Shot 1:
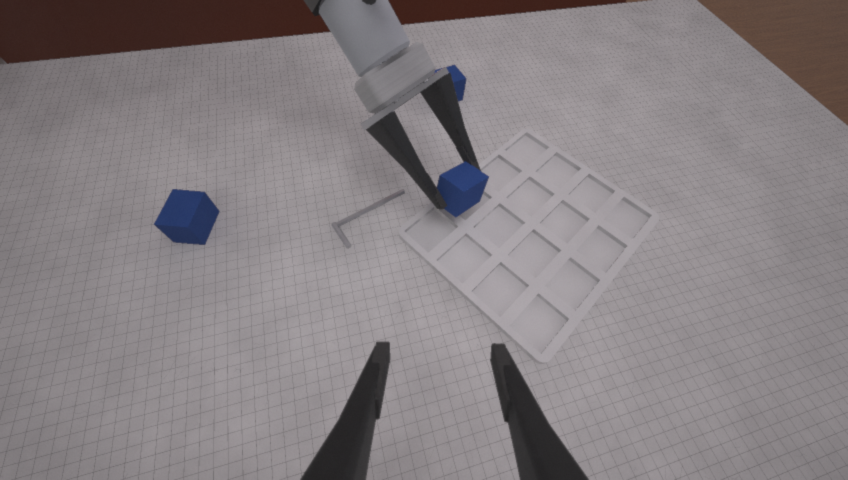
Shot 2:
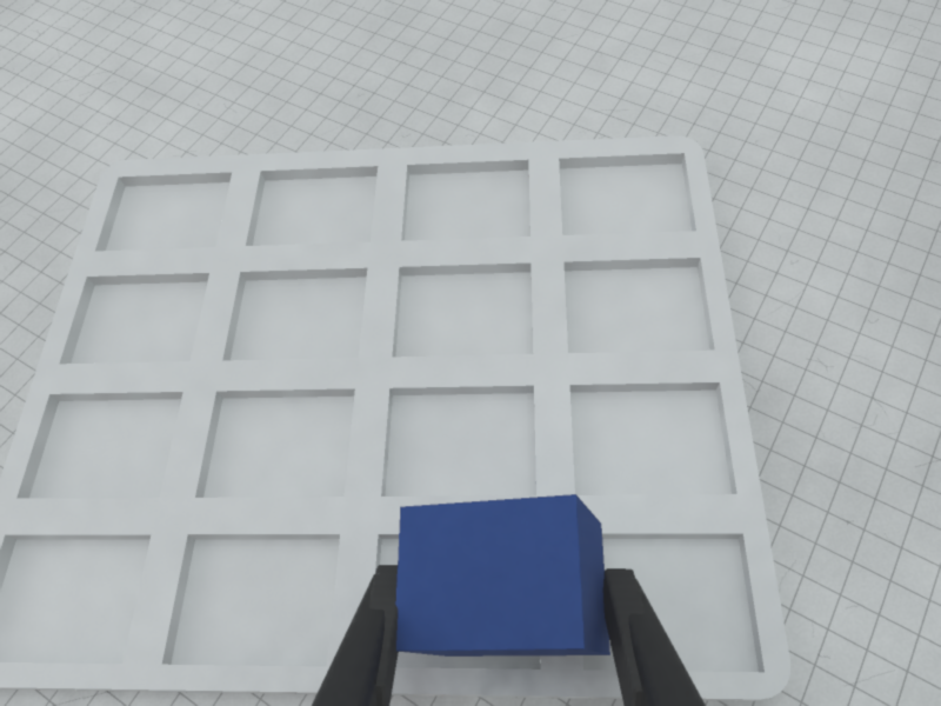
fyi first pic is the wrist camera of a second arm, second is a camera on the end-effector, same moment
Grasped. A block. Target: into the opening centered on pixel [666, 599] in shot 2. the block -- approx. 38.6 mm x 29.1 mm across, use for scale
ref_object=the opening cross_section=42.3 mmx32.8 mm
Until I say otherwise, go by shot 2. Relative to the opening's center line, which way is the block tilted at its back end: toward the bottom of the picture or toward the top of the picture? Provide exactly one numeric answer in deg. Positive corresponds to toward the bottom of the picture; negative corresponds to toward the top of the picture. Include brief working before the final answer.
Lower end at (524, 589)
30 mm back along its center line: (487, 573)
If it were straight, that would be at (522, 561)
The difference has a component of 10.5 px toward the bottom of the picture
At about 5.02 px/mm, that's 10.5 / 5.02 = 2.1 mm
Its back end leans asin(2.1 / 30) = 4° that way, so its lower end points toward the top of the picture
Final answer: 4

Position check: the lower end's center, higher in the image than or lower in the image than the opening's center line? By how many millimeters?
higher, 0.5 mm

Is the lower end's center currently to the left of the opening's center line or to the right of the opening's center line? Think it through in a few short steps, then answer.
Lower end at (524, 589), opening at (666, 599)
Gap along the axis ≈ 12.2 mm
Pushed straight in, it lands at (525, 599)
Its miss has a component of 140.4 px left
Scale that way ≈ 4.03 px/mm
Offset = 140.4 / 4.03 = 34.8 mm
Final answer: left
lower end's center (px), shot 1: (456, 201)
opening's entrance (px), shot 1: (431, 228)
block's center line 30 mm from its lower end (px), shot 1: (464, 176)
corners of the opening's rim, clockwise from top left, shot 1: (404, 230), (434, 206), (458, 226), (428, 252)
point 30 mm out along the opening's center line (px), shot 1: (433, 211)
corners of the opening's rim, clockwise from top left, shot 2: (577, 533), (743, 533), (764, 672), (583, 669)
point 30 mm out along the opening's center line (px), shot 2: (687, 573)
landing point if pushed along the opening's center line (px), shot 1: (455, 208)

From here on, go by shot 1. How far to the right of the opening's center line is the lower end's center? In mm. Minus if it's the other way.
19.6

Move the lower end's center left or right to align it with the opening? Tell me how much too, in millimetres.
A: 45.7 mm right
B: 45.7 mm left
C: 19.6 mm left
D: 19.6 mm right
C
